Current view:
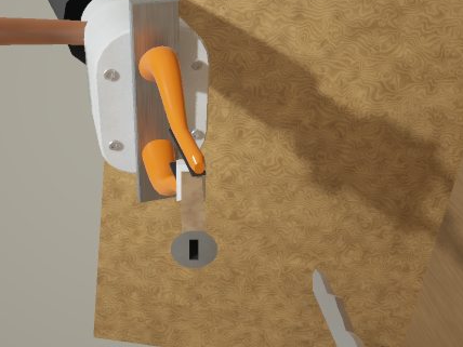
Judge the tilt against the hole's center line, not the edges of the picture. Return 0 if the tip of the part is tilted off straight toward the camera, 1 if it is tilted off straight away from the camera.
1
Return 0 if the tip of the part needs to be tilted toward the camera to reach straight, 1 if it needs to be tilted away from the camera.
0
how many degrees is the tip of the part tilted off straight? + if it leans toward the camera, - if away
-4°
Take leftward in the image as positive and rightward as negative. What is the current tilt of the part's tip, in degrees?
3°
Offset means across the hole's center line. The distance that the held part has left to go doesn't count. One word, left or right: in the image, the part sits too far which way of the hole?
right
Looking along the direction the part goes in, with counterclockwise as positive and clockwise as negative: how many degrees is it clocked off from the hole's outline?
-19°
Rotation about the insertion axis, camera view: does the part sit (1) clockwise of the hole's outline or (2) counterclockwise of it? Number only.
1
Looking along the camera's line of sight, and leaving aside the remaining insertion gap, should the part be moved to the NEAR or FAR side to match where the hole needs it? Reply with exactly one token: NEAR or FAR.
NEAR
